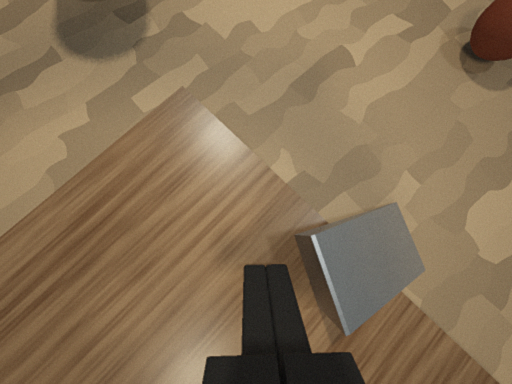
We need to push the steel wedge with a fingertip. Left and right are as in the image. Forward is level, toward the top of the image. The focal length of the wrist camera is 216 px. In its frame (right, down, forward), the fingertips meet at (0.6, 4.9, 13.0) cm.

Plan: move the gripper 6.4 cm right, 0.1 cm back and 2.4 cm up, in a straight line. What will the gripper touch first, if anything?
The steel wedge

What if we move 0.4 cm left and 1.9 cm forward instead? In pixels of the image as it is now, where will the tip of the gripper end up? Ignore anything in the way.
(259, 241)

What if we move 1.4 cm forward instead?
(265, 250)

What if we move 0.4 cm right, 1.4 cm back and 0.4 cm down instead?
(270, 297)

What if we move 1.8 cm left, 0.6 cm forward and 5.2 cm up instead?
(226, 285)
